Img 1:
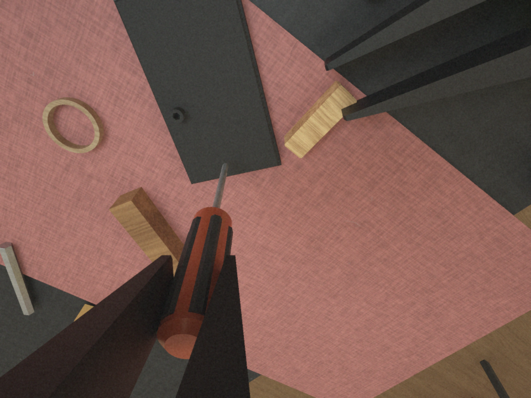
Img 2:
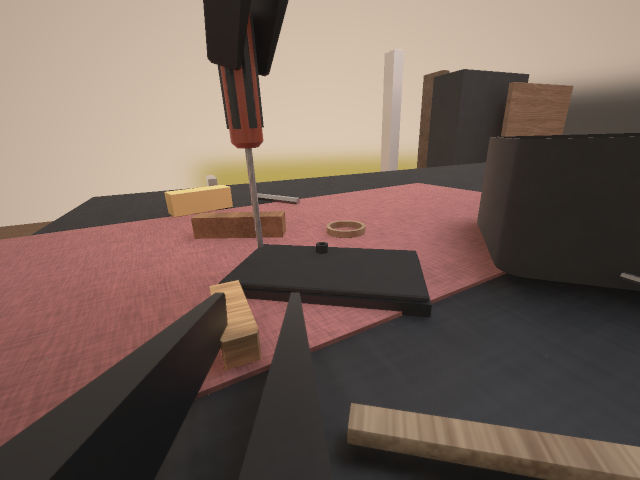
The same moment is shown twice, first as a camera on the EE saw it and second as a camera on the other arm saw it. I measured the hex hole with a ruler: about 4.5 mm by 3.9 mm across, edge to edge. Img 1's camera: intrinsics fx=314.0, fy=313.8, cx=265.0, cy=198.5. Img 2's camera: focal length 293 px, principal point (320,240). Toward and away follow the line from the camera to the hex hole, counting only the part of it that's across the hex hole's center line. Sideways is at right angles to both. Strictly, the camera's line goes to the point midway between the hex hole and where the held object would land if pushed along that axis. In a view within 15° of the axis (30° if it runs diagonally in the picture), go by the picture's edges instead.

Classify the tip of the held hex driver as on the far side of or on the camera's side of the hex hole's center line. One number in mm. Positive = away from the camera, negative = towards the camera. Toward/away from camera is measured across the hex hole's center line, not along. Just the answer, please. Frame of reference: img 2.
-7.6
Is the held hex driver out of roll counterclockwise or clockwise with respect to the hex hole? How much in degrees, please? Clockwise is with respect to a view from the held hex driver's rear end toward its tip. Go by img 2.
Hard to tell from this view: probably between 47° clockwise and 8° clockwise. A closer look or another angle would help.
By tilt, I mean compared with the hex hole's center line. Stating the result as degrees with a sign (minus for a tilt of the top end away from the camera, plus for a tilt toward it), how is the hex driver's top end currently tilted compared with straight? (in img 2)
+3°
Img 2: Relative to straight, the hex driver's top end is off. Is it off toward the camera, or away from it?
toward
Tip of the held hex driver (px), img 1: (225,165)
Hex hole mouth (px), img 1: (176,116)
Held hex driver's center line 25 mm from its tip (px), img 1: (221,184)
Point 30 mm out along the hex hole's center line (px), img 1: (160,134)
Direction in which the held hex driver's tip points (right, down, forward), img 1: [-0.02, -0.51, 0.86]
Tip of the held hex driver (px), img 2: (260,246)
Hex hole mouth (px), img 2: (321,243)
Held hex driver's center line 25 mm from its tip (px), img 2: (255,208)
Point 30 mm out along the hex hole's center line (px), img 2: (320,199)
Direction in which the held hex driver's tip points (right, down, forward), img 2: [0.04, 0.93, 0.38]
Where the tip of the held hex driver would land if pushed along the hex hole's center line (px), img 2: (261,252)
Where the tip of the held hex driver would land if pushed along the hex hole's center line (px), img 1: (226,162)
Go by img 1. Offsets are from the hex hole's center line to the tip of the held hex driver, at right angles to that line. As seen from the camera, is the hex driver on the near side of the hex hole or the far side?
far
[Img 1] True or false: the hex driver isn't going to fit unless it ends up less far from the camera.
True
